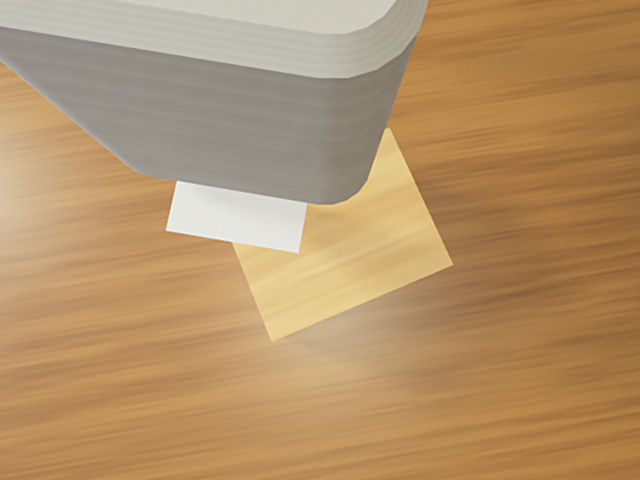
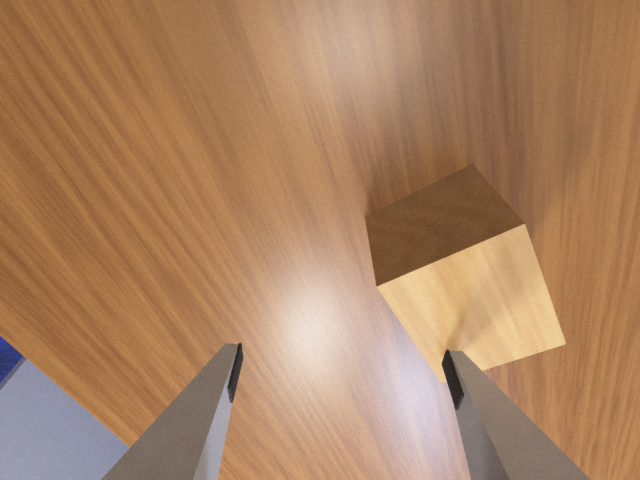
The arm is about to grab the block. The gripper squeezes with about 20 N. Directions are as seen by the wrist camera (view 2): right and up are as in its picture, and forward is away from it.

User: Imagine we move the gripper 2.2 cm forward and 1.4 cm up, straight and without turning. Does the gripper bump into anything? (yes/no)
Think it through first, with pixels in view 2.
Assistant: Path of the gripper's tip: (343, 353) to (340, 305)
Height above the table: 4.8 cm to 2.2 cm
After 0.1 cm, a finger hits the block at (445, 346).
Answer: yes
